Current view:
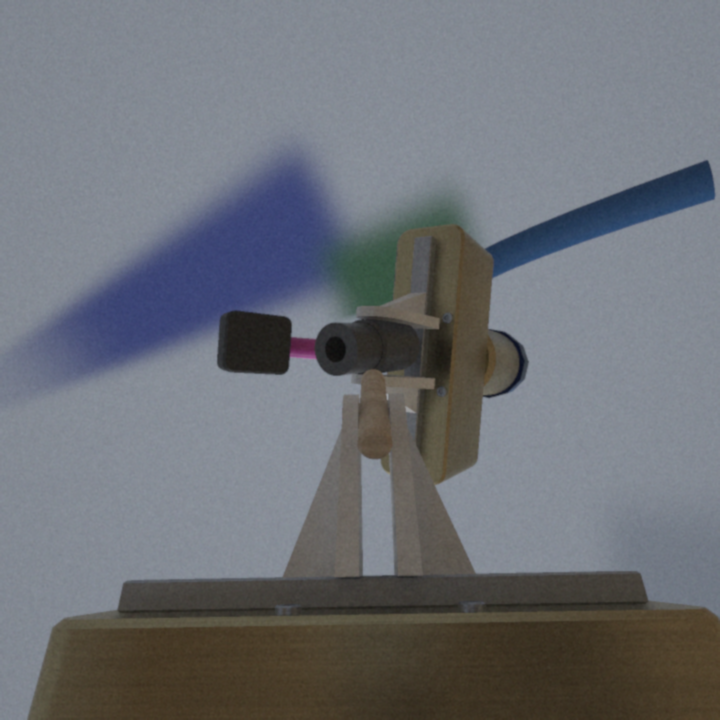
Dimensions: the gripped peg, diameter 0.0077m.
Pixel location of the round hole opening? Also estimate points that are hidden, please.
(335, 349)
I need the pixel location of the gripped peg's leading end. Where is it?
(373, 379)
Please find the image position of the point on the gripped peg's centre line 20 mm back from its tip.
(373, 401)
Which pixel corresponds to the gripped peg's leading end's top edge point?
(372, 371)
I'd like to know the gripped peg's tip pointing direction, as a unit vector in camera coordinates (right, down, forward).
[0.01, -0.26, 0.96]
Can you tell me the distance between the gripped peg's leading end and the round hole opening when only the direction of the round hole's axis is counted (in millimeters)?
2
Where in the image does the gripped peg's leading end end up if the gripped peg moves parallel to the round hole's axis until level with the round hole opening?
(375, 379)
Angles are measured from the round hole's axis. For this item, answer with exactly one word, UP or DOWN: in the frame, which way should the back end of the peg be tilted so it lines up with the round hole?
UP
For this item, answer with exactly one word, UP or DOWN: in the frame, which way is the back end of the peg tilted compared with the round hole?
DOWN
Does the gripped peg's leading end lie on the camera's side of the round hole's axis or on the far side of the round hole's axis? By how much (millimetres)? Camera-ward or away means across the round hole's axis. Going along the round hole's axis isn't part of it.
15 mm to the camera's side
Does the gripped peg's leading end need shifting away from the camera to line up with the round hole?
Yes
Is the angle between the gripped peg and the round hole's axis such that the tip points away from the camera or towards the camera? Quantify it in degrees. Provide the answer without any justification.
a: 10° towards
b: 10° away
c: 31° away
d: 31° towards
c
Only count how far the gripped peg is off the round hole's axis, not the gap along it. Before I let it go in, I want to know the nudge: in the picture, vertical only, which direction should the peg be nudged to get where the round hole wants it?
Up
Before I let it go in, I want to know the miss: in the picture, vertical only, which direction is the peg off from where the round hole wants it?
Down
